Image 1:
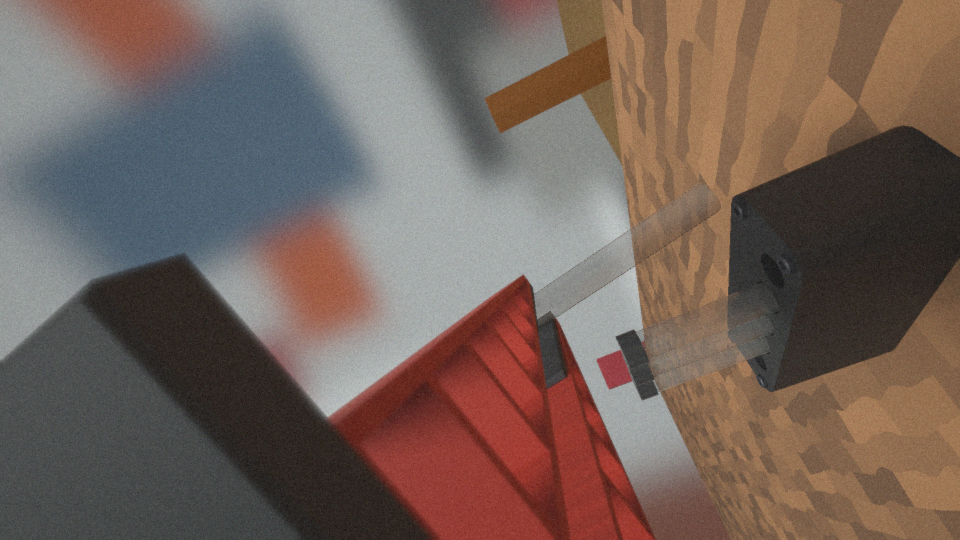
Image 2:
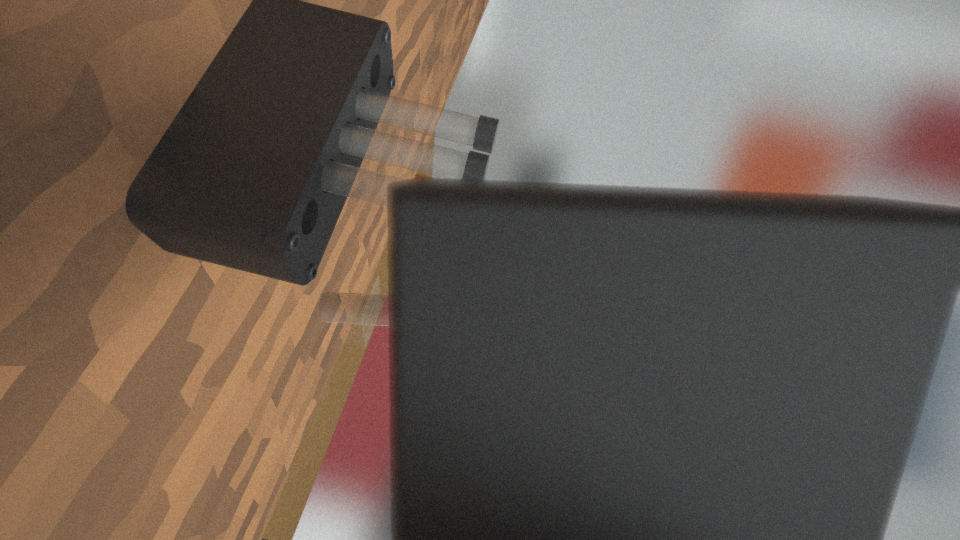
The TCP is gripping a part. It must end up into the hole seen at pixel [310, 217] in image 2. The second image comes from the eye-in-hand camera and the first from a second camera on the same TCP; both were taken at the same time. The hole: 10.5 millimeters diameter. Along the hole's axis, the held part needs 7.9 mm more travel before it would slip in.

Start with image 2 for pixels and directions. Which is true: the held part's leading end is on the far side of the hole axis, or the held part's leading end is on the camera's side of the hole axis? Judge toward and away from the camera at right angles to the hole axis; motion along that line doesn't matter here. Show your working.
Image 2: tip at (324, 306), hole at (310, 217)
Image 1: tip at (710, 195), hole at (772, 270)
Let g be the gap along the axis, d the offset away from image 2's camera, and s the offset downward in image 2
s ≈ 24.4 mm
In image 2 it looks 9.8 mm out along the axis: 0.93 g + 0.37 d - 0.03 s = 9.8
In image 1 it looks -24.0 mm across the axis (down is positive): -0.68 d - 0.73 s = -24.0
Solving: g = 7.7 mm, d = 9.1 mm
=> far side
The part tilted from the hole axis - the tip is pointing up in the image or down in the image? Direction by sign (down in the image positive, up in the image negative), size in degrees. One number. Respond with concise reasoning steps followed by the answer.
Tip at (324, 306)
10 mm back along its center line: (356, 308)
If it were straight, that would be at (356, 314)
The difference has a component of 6.1 px up in the image
At about 3.34 px/mm, that's 6.1 / 3.34 = 1.8 mm
Its back end leans asin(1.8 / 10) = 10° that way, so its tip points down in the image
=> 10
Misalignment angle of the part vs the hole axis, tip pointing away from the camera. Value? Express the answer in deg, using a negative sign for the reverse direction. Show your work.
If it were straight, the part would be seen about 73° from end-on
It's seen about 68° from end-on
Its back end leans 73 - 68 = 5° towards the camera, so its tip points away from the camera
=> 5
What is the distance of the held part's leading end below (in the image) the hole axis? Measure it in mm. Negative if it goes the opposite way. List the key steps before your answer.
Tip at (324, 306), hole at (310, 217)
Gap along the axis ≈ 7.9 mm
Pushed straight in, it lands at (299, 300)
Its miss has a component of 83.0 px down in the image
Scale that way ≈ 3.4 px/mm
Offset = 83.0 / 3.4 = 24.4 mm
=> 24.4
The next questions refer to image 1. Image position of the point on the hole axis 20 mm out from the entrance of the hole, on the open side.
(699, 299)
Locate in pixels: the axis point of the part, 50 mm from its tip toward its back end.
(554, 299)
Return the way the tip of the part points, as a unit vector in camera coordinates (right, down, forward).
[0.80, -0.57, -0.20]
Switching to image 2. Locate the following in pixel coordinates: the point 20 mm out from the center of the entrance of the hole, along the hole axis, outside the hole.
(377, 234)
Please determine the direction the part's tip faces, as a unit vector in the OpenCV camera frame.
[-1.00, -0.05, 0.07]
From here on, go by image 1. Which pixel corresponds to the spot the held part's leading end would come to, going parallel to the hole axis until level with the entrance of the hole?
(740, 183)
